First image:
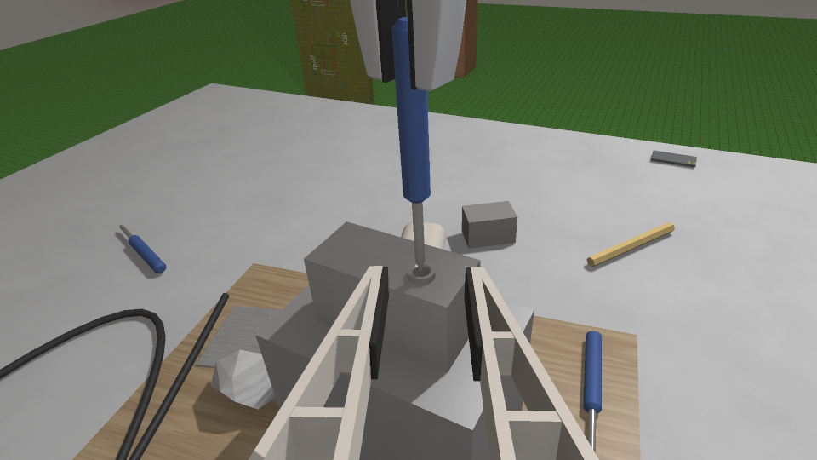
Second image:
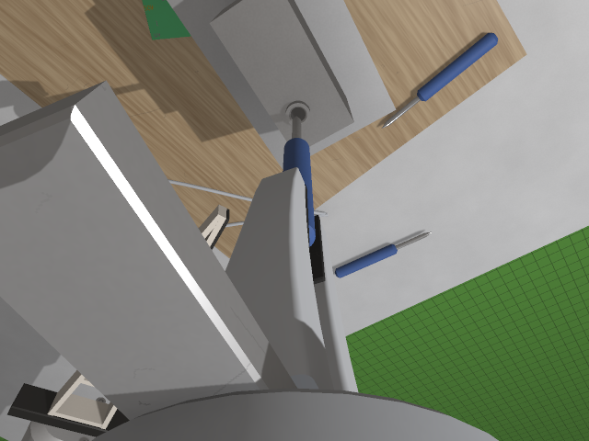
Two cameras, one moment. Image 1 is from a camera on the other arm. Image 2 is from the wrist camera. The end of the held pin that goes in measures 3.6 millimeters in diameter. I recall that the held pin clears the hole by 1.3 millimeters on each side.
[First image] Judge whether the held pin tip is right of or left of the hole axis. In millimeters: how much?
0 mm

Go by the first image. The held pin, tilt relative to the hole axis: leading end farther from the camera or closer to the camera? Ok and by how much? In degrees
0°

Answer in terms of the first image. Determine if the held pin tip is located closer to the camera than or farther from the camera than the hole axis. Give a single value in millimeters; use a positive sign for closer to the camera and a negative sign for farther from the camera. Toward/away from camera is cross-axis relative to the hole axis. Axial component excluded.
+1
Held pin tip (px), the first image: (420, 271)
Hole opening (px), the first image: (421, 270)
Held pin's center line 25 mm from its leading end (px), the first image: (417, 213)
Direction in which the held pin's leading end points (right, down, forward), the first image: [0.04, 0.81, 0.58]
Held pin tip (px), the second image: (296, 116)
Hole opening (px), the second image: (298, 115)
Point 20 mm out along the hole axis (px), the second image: (298, 134)
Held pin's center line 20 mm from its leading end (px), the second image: (296, 135)
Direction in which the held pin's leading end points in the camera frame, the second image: [0.00, -0.56, 0.83]
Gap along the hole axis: 0 mm
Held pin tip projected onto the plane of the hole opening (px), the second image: (296, 116)
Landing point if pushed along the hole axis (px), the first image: (420, 271)
